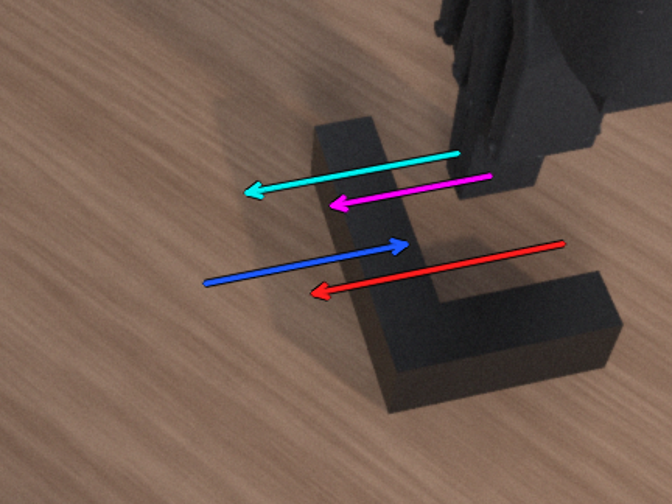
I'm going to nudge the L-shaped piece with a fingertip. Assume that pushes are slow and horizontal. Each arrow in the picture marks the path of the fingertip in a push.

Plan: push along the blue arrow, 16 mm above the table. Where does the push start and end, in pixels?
From (205, 283) to (405, 244)

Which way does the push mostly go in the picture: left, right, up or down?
right

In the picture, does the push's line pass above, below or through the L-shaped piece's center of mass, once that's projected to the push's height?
Above it

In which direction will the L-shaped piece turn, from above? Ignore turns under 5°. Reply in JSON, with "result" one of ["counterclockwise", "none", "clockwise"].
{"result": "clockwise"}
